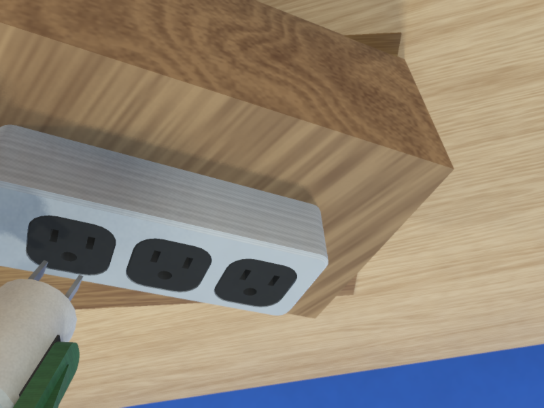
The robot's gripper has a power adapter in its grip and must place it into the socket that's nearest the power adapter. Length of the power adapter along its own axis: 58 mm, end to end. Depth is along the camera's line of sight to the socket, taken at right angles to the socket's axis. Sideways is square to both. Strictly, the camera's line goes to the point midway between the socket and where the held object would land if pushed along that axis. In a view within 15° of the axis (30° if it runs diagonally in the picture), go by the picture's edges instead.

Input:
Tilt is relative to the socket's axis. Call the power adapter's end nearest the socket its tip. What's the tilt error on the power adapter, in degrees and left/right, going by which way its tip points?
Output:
13.2° right
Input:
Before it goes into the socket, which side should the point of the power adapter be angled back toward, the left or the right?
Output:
It should be angled back toward the left.
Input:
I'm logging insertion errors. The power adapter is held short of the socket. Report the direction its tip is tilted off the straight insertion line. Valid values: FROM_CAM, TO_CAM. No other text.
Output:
FROM_CAM
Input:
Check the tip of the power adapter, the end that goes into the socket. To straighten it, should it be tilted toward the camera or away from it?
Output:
Toward the camera
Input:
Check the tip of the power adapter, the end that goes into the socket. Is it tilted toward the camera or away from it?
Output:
Away from it
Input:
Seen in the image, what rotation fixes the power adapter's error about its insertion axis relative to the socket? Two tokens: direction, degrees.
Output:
anticlockwise 3.9
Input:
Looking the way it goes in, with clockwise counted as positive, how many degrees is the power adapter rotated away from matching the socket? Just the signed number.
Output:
+3.9
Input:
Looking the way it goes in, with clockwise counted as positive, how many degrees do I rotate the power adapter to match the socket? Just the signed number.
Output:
-3.9
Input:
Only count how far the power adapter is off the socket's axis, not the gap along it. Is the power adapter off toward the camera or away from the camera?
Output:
away from the camera
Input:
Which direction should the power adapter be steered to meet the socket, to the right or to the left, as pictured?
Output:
It should be steered to the right.
